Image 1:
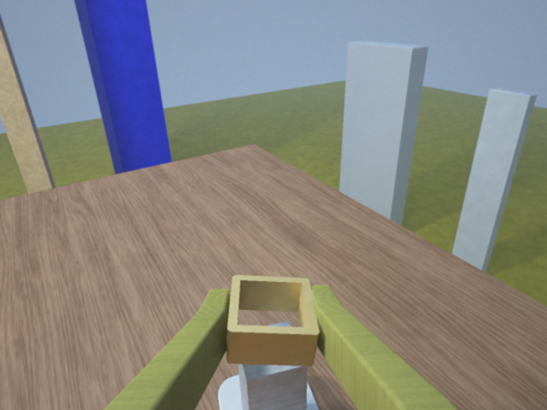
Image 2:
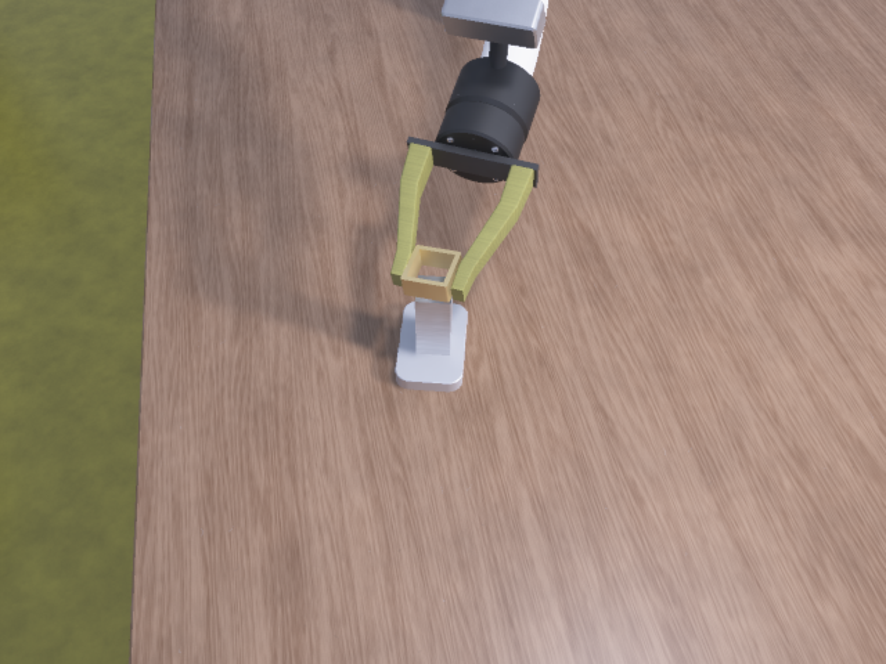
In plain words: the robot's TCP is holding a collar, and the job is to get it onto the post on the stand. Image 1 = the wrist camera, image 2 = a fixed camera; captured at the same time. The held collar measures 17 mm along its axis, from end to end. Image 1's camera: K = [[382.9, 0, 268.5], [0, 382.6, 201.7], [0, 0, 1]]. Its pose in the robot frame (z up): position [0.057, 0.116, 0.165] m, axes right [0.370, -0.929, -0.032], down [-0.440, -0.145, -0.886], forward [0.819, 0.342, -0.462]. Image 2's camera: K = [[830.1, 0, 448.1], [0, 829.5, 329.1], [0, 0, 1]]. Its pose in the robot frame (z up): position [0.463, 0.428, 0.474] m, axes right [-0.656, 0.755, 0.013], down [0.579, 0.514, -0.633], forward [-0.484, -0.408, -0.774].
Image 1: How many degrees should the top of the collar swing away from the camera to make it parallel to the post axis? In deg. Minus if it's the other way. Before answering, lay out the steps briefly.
Bottom at (269, 332)
10 mm back along its center line: (271, 314)
If it were straight, that would be at (268, 315)
The difference has a component of 0.5 px away from the camera
At about 1.76 px/mm, that's 0.5 / 1.76 = 0.3 mm
Its top leans asin(0.3 / 10) = 2° that way, so its bottom points towards the camera
Answer: -2
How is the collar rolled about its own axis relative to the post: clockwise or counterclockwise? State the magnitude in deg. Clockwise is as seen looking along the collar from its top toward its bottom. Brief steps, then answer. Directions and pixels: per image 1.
Across its bottom, its midline runs from (228, 331) to (309, 334)
Matched to the post, that would run from (229, 338) to (306, 327)
So it's rolled about 14° clockwise
Answer: clockwise, 14°
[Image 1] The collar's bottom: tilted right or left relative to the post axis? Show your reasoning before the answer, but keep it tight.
Bottom at (269, 332)
10 mm back along its center line: (271, 314)
If it were straight, that would be at (268, 315)
The difference has a component of 2.6 px right
At about 2.44 px/mm, that's 2.6 / 2.44 = 1.1 mm
Its top leans asin(1.1 / 10) = 6° that way, so its bottom points left
Answer: left
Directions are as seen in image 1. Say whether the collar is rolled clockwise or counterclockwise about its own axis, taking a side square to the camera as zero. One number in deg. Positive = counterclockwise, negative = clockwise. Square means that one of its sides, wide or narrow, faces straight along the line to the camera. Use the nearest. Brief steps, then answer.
Across its bottom, its midline runs from (228, 331) to (309, 334)
Square to the camera, that would run from (229, 328) to (309, 337)
So it's rolled about 6° counterclockwise
Answer: 6
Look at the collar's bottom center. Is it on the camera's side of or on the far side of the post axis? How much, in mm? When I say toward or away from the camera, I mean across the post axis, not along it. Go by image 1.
far side, 0.4 mm
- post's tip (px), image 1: (269, 348)
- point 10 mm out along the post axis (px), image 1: (268, 331)
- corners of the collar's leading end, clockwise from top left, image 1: (231, 304), (304, 307), (314, 367), (225, 364)
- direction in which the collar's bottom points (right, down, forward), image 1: [-0.07, 0.90, 0.43]
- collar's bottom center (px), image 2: (433, 281)
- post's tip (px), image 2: (434, 289)
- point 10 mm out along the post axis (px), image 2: (434, 279)
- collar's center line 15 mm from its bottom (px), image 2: (431, 266)
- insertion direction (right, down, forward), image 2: [-0.01, 0.63, 0.77]
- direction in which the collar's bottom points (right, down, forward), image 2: [0.10, 0.63, 0.77]
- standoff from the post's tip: 8.6 mm
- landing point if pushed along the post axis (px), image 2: (433, 289)
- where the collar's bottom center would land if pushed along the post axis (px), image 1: (269, 347)
